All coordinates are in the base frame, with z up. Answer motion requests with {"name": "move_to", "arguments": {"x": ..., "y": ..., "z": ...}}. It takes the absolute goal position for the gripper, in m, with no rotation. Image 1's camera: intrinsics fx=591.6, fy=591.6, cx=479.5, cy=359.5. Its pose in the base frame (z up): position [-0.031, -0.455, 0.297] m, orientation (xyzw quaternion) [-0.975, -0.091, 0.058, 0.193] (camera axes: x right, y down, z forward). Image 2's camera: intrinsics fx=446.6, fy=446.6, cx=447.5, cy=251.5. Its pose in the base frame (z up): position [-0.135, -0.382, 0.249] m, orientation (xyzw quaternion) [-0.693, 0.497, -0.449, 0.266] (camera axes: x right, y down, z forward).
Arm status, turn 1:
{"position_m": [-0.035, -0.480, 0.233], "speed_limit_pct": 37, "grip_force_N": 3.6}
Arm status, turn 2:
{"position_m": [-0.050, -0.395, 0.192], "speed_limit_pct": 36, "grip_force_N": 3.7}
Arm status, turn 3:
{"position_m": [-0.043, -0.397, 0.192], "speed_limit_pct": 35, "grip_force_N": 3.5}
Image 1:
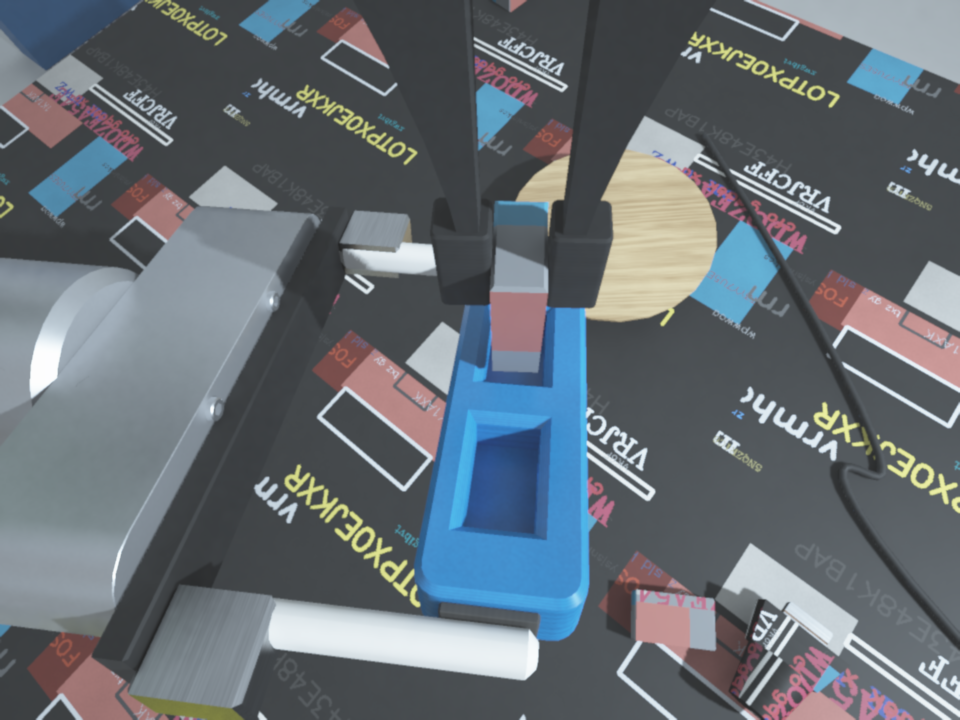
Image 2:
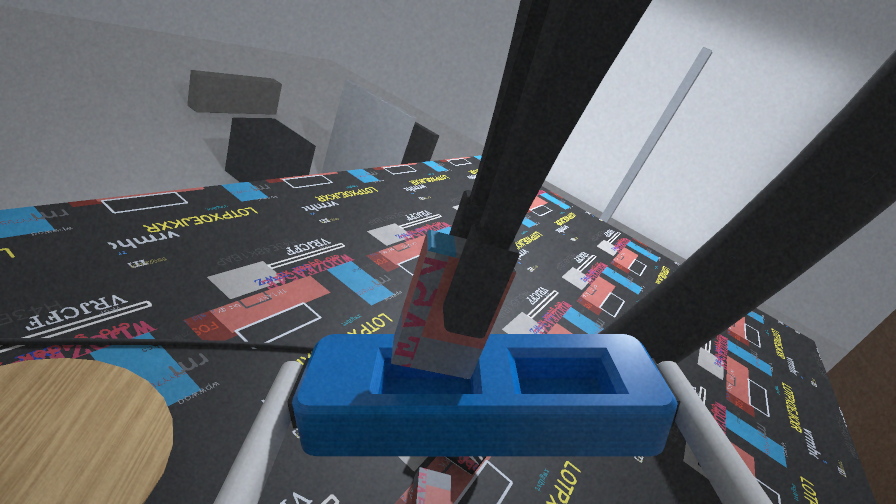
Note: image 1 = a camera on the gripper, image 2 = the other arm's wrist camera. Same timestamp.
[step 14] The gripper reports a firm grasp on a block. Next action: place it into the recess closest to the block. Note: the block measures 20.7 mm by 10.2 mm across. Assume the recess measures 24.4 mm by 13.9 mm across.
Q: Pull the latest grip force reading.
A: 3.5 N
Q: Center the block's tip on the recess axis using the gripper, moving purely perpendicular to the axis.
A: {"name": "move_to", "arguments": {"x": -0.043, "y": -0.396, "z": 0.192}}
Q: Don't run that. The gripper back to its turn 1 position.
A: {"name": "move_to", "arguments": {"x": -0.035, "y": -0.480, "z": 0.233}}
